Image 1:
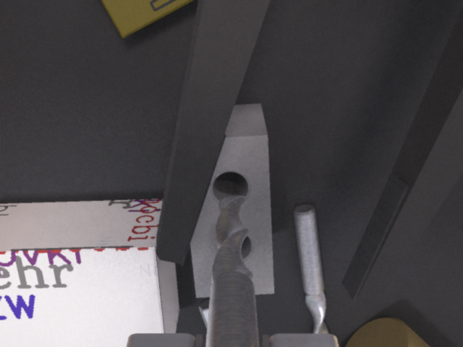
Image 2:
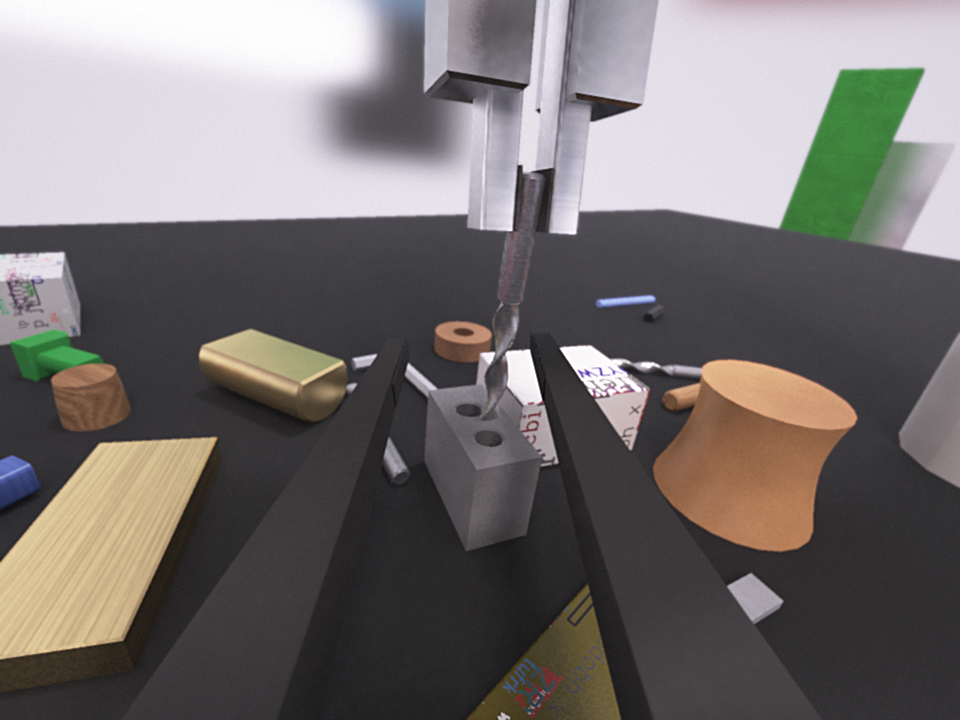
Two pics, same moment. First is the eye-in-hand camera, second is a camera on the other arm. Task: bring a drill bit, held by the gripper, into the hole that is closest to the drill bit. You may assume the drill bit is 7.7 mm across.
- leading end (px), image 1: (232, 202)
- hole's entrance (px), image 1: (230, 189)
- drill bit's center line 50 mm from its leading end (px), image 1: (232, 314)
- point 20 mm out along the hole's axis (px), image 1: (229, 223)
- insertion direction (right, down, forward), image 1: [0.00, -0.36, 0.93]
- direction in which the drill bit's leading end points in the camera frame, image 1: [0.00, -0.30, 0.95]
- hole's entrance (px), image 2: (488, 436)
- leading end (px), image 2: (489, 417)
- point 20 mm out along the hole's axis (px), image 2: (495, 385)
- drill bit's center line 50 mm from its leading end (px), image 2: (513, 274)
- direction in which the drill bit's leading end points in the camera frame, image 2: [-0.13, 0.86, 0.49]
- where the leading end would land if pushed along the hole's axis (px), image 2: (486, 436)
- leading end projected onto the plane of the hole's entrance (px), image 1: (233, 189)
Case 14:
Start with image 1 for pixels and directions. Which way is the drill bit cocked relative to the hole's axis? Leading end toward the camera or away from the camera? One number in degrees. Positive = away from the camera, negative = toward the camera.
4.0
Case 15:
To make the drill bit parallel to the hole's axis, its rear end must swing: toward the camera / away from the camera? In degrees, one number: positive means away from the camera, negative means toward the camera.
4.0
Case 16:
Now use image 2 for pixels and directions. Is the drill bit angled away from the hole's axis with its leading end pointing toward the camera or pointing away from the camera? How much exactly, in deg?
away, 3.7°
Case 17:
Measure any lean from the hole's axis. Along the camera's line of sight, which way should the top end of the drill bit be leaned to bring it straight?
Away from the camera
